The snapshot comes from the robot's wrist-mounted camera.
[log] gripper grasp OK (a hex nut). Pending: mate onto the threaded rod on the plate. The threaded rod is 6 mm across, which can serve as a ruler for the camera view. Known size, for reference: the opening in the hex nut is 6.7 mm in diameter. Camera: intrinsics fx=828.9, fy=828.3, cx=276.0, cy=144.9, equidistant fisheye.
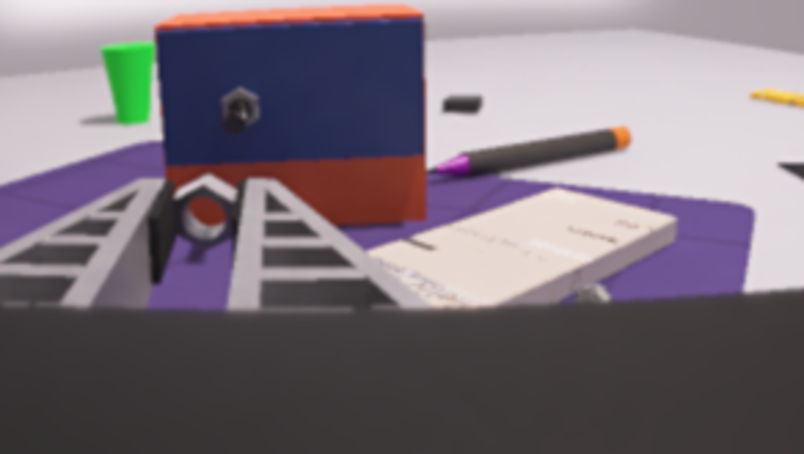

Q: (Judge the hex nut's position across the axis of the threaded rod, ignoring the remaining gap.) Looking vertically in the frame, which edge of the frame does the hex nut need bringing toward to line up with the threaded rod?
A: The bottom edge
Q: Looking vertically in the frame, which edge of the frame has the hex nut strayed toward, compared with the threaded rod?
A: The top edge
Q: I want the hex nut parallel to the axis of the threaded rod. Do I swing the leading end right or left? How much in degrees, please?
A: Unclear from this view: probably between 31.0° left and 1.0° right. I'd look again from closer, or from another side.
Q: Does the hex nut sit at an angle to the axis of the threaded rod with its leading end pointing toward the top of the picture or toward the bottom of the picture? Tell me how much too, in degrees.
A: Unclear from this view: somewhere between 24.0° up and 9.0° down. I'd look again from closer, or from another side.
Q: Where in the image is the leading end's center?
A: (210, 207)
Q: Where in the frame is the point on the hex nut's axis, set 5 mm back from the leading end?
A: (204, 218)
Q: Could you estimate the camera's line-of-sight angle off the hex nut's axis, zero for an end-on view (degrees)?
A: 22.4
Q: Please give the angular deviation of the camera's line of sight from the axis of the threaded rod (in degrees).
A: 12.3
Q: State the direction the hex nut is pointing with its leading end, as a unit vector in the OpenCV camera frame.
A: [0.11, -0.26, 0.96]
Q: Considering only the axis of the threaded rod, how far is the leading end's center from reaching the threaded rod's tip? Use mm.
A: Unclear when looking along the axis: roughly 65 to 87 mm. A look from the side would settle it.
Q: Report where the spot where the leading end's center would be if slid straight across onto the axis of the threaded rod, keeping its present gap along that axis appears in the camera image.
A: (195, 225)
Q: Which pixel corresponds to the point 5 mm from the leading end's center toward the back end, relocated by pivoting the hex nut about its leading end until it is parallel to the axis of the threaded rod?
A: (206, 216)
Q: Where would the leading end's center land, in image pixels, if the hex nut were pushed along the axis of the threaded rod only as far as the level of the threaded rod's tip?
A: (244, 111)
